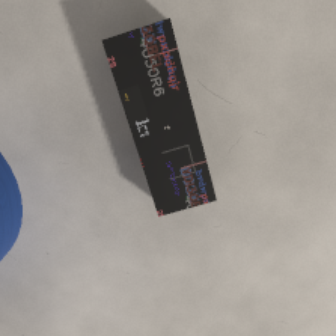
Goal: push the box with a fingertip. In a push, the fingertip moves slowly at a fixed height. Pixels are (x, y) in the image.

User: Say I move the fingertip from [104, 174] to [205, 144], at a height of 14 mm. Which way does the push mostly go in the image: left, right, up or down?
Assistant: right

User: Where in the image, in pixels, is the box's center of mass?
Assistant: [164, 123]

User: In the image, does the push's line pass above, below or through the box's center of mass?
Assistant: Below it

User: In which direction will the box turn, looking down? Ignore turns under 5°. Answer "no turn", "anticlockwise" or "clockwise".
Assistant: anticlockwise
